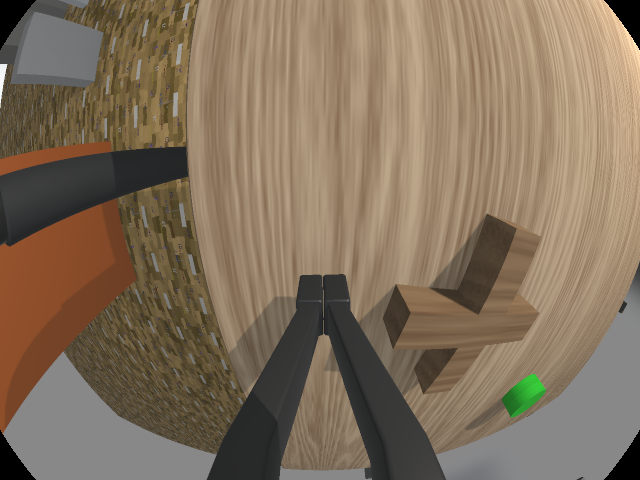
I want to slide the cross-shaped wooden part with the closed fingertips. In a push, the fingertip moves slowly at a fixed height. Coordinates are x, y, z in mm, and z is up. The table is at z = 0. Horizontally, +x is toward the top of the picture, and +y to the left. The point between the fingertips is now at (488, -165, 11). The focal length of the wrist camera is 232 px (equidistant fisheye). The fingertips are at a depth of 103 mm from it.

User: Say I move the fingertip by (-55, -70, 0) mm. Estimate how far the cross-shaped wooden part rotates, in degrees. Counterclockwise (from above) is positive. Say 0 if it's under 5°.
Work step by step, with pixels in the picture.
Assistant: The push goes from (323, 291) to (431, 356).
In the picture, it goes mostly right.
The center of mass is at (472, 318).
The push's line passes below the center of mass.
Pushing right, below the center of mass, turns it counterclockwise.
Answer: 38
